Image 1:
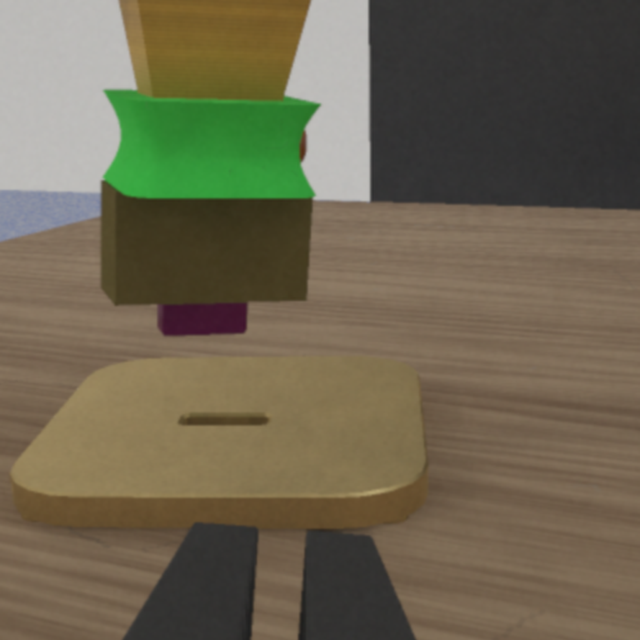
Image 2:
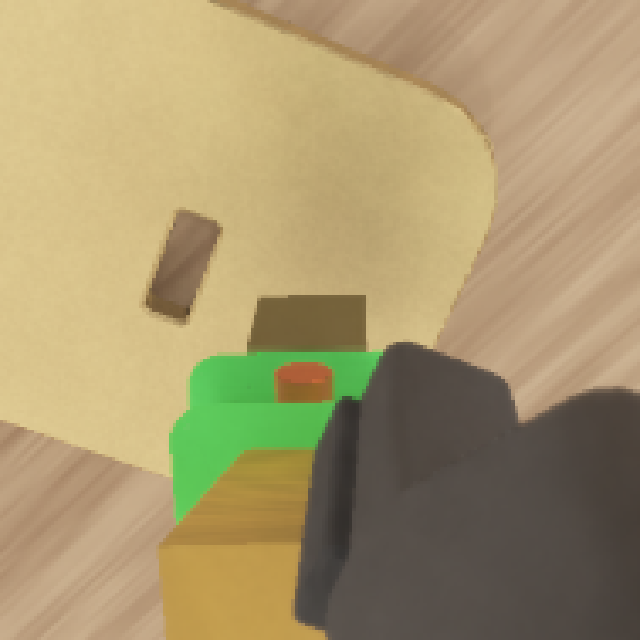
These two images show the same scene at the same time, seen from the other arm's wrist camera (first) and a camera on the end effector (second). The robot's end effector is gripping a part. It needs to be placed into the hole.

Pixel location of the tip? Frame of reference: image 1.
[201, 332]
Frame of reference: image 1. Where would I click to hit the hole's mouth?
[225, 418]
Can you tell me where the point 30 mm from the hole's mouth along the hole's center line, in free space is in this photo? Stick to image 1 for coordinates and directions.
[216, 234]
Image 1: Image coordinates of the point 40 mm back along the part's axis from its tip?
[211, 36]
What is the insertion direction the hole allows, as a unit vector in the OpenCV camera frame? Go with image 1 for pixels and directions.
[0.04, 0.95, 0.31]
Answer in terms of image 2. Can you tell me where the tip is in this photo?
[318, 395]
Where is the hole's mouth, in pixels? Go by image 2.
[181, 268]
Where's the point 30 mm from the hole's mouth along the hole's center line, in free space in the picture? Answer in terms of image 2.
[132, 378]
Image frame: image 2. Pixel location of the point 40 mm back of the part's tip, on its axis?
[301, 585]
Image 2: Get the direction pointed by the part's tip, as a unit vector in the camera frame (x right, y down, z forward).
[-0.05, -0.36, 0.93]
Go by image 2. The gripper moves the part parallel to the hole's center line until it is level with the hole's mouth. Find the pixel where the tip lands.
[328, 324]
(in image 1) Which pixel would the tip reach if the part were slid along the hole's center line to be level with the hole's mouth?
[208, 459]
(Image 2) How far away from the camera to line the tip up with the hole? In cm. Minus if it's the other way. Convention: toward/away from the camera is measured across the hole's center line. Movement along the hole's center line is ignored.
-0.18
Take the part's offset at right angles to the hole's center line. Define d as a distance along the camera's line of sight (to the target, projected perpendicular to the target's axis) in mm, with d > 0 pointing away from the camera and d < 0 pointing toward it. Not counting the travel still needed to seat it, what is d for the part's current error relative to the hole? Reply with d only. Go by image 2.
1.8
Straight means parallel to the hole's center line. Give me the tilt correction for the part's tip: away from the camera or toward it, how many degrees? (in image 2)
Toward the camera, 5°
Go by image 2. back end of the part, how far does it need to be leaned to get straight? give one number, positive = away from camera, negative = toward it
+5°
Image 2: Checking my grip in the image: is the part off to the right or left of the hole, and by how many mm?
Right, 19.2 mm
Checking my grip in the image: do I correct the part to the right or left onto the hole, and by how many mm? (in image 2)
Left, 19.2 mm
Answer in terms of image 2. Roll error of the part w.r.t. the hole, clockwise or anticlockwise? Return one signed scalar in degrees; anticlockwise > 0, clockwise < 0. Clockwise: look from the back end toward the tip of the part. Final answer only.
23
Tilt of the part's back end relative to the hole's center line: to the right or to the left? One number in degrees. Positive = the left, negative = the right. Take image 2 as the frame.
-1
